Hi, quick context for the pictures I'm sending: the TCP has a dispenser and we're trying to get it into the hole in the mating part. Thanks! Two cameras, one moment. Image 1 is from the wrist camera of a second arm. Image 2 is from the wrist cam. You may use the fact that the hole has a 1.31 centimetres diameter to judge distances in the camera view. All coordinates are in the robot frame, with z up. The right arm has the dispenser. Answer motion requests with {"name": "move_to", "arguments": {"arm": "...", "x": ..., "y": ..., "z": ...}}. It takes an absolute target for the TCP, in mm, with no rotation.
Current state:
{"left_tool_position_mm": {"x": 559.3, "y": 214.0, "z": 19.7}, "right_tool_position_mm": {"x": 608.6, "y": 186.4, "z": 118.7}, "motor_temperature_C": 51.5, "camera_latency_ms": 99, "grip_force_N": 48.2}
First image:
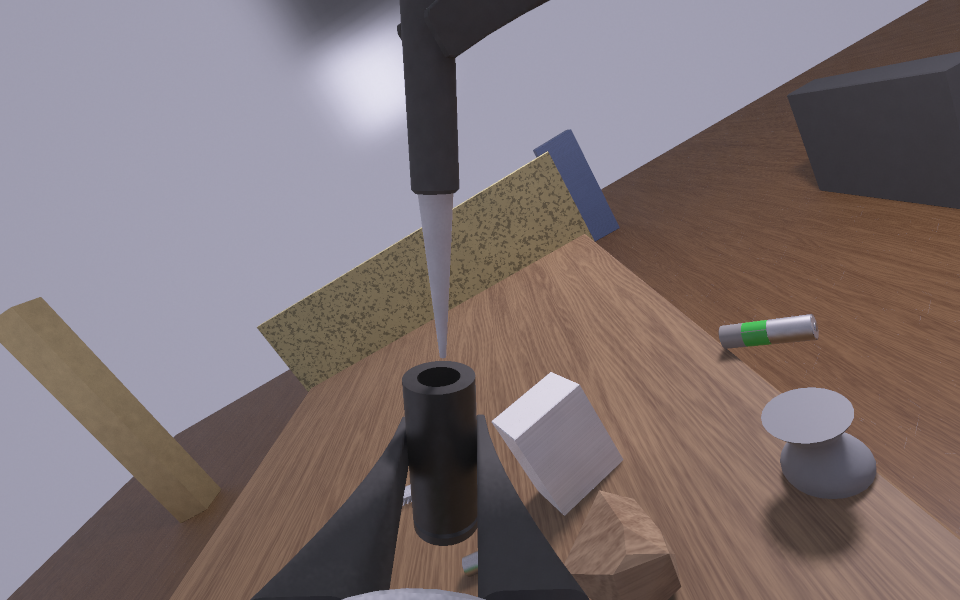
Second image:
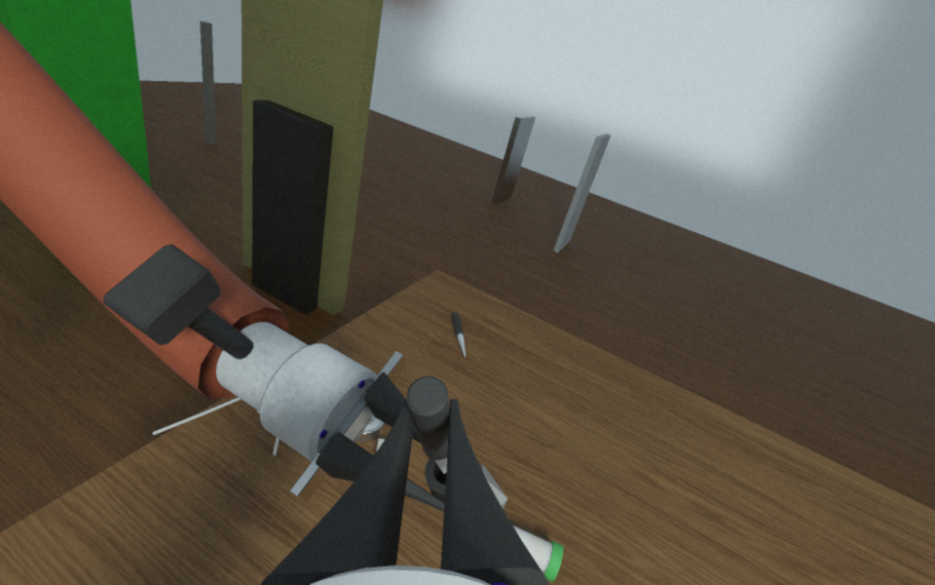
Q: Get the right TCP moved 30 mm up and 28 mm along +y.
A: {"name": "move_to", "arguments": {"arm": "right", "x": 608.6, "y": 214.4, "z": 148.7}}
